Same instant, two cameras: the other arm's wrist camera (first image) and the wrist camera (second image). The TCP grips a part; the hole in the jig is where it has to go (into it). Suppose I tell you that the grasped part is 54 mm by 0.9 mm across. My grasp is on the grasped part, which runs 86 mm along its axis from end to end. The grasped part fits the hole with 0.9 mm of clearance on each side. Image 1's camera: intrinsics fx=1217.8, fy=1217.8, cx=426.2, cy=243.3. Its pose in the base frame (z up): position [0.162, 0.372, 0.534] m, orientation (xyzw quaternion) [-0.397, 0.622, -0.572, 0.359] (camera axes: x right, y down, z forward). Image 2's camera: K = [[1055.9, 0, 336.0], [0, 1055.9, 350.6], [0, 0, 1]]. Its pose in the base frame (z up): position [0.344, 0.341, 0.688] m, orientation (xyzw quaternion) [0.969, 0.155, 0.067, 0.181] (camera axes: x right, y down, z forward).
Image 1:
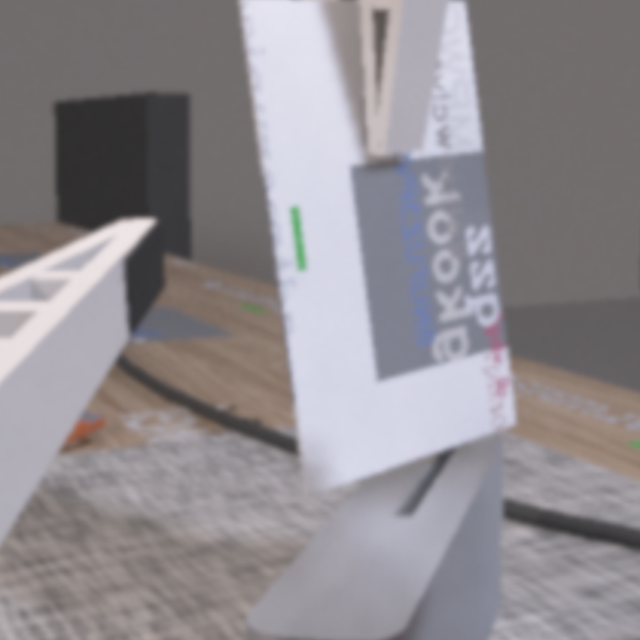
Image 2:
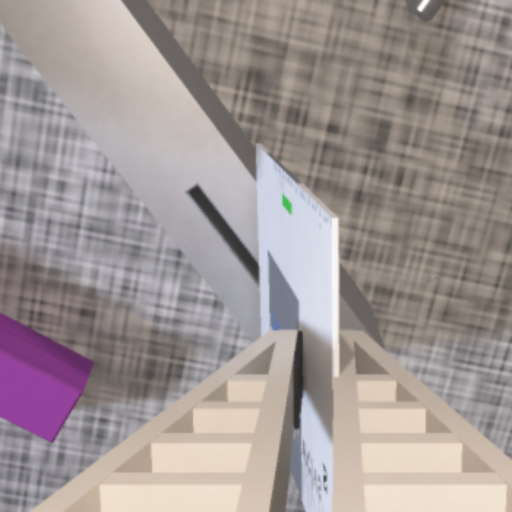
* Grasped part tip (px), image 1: (419,457)
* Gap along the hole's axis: 4.2 mm
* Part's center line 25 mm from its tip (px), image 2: (277,301)
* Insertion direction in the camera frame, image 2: [-0.07, -0.37, 0.93]

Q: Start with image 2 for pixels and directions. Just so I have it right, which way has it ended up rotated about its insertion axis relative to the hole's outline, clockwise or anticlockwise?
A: Clockwise

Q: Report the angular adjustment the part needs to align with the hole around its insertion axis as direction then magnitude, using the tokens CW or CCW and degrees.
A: CCW 35
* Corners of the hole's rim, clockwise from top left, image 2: (187,192), (197,185), (348,381), (339,388)
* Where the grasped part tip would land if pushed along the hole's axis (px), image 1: (419,479)
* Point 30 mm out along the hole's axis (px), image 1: (434,317)
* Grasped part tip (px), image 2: (261,272)
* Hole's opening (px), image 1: (433,471)
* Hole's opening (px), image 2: (271,291)
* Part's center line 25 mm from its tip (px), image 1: (402,326)

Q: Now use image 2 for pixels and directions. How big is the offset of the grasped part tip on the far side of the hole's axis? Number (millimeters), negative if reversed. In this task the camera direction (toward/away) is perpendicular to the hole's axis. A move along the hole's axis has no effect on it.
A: -5.7

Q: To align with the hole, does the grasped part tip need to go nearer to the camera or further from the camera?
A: Further
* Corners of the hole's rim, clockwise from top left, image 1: (450,436), (462,437), (410,516), (395,515)
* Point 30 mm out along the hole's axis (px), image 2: (274,341)

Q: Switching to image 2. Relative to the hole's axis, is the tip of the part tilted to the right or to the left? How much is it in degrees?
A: 7° left

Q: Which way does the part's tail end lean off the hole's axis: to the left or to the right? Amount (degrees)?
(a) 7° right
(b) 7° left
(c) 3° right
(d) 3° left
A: a

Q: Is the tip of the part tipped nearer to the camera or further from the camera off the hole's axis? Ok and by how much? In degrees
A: 4° further

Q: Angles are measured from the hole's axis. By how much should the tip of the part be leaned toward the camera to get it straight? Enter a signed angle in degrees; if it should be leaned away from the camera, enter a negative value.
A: 4°
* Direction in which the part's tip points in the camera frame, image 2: [-0.19, -0.30, 0.94]
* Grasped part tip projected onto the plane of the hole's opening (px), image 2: (261,266)

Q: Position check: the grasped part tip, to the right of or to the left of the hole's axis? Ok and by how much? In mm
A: 2.0 mm left

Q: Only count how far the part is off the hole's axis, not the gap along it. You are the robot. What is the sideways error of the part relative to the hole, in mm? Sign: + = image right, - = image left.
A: -2.0 mm
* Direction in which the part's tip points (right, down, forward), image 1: [0.12, 0.99, 0.06]

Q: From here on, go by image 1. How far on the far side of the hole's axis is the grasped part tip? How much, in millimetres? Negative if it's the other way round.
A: -5.5

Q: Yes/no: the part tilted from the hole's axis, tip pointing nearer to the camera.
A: Yes

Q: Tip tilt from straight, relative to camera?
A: 2° toward the camera.
